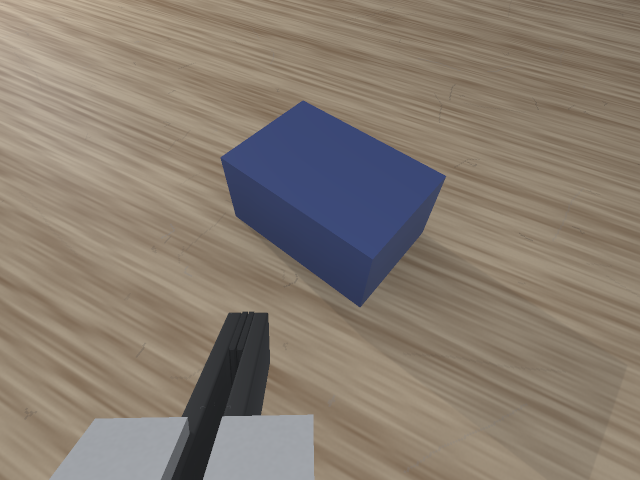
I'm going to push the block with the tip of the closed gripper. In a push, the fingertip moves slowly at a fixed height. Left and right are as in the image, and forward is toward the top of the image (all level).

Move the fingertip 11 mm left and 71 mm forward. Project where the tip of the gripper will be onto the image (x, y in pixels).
(241, 152)

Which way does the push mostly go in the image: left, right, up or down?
up

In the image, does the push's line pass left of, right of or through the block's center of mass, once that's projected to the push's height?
Left of it

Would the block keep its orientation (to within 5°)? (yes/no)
no

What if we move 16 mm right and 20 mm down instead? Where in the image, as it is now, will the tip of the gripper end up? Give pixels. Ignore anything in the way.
(311, 360)

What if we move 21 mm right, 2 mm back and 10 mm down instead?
(327, 356)

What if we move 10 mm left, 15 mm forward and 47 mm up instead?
(170, 162)

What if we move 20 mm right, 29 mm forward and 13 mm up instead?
(327, 218)

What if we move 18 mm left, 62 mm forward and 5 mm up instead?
(214, 156)
